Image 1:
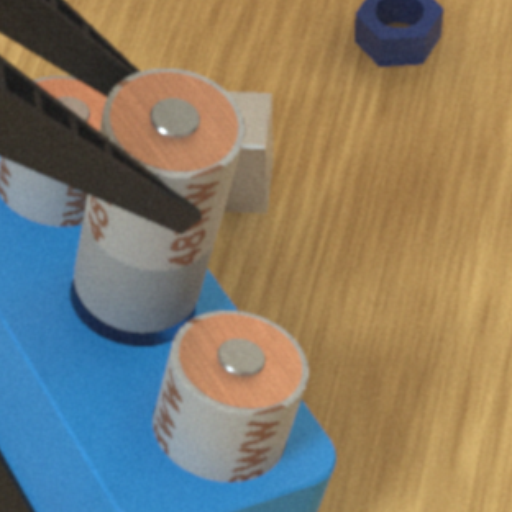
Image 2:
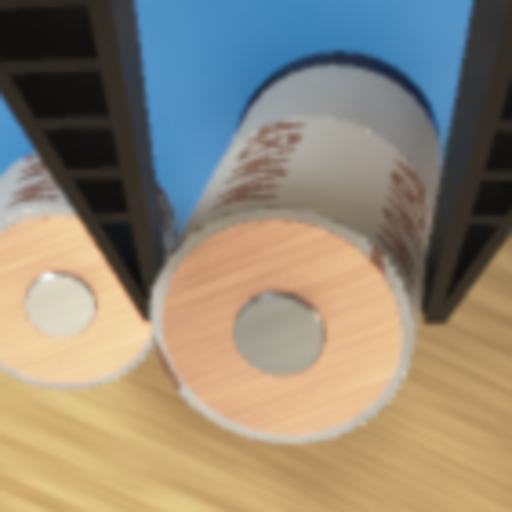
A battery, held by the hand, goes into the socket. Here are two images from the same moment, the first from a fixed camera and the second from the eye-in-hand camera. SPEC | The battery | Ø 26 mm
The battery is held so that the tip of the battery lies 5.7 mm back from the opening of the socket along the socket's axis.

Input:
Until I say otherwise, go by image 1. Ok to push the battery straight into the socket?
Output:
Not yet. Tilt the battery's back end 9° farther from the camera, pivoting on its tip. Then push it straight in.
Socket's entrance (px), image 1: x=133, y=299
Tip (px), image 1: x=137, y=280
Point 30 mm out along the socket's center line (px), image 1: x=157, y=193
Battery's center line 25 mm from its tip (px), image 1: x=154, y=205
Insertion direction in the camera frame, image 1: [-0.15, 0.68, 0.72]
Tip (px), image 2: x=338, y=161
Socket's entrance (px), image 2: x=338, y=146
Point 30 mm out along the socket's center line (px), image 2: x=348, y=243
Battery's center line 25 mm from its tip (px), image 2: x=313, y=234
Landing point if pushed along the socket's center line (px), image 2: x=336, y=145
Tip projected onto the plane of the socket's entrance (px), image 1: x=132, y=299
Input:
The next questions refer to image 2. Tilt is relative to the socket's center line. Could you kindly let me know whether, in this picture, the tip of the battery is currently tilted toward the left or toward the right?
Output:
The tip is tilted toward the right.
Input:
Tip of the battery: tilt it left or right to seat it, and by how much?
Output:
Left by 8°
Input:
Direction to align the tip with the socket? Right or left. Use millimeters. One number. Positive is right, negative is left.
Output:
0
